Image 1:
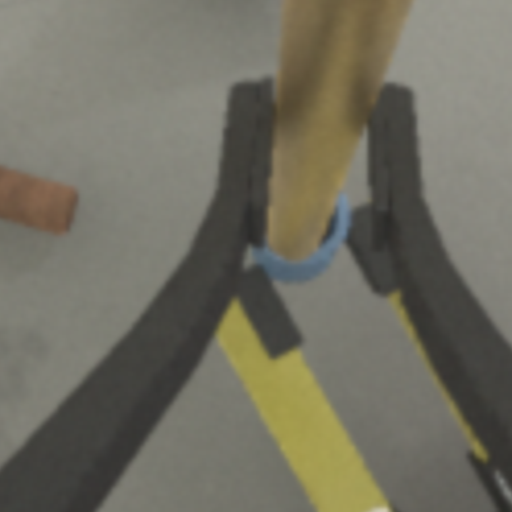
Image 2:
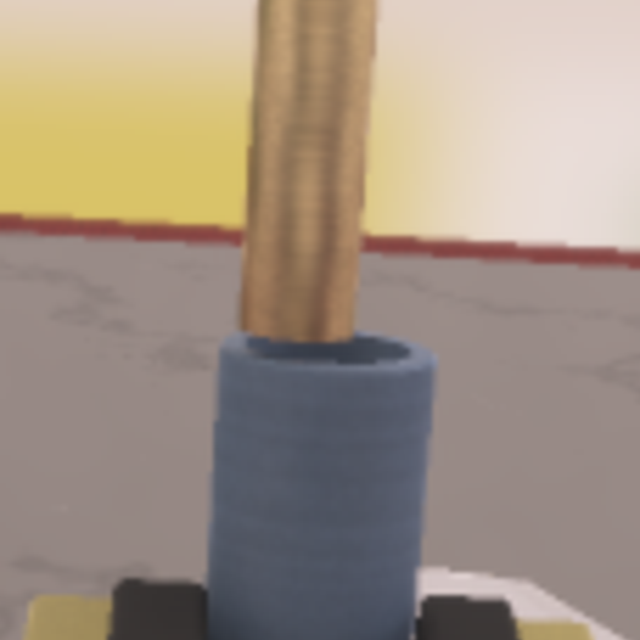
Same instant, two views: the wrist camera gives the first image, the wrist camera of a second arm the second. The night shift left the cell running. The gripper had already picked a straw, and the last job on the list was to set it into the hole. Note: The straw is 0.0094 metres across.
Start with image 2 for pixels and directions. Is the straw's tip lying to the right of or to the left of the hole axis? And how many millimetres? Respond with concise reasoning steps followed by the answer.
Tip at (296, 330), hole at (328, 346)
Gap along the axis ≈ 1.8 mm
Pushed straight in, it lands at (294, 351)
Its miss has a component of 33.0 px to the left
Scale that way ≈ 12.24 px/mm
Offset = 33.0 / 12.24 = 2.7 mm
=> Left, 2.7 mm
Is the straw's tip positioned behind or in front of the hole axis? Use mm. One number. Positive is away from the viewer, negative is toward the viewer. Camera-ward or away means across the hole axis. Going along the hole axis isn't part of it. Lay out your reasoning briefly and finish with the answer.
Tip at (296, 330), hole at (328, 346)
Gap along the axis ≈ 1.8 mm
Pushed straight in, it lands at (294, 351)
Its miss has a component of 7.2 px toward the viewer
Scale that way ≈ 2.25 px/mm
Offset = 7.2 / 2.25 = 3.2 mm
=> -3.2
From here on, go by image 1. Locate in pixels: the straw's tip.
(293, 235)
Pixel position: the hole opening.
(299, 215)
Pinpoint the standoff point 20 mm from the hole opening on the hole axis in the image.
(303, 195)
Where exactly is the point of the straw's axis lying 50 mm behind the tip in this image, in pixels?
(305, 183)
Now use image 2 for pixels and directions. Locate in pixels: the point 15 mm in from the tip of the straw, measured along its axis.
(308, 143)
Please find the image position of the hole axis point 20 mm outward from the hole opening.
(345, 101)
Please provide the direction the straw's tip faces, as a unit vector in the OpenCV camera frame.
[-0.05, 0.97, 0.25]
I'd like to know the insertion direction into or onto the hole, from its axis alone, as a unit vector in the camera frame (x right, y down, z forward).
[-0.05, 0.97, 0.25]
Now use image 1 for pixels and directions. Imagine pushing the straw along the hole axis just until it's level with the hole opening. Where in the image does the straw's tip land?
(293, 237)
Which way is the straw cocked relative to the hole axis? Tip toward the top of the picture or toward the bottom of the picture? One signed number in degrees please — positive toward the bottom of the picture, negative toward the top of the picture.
0
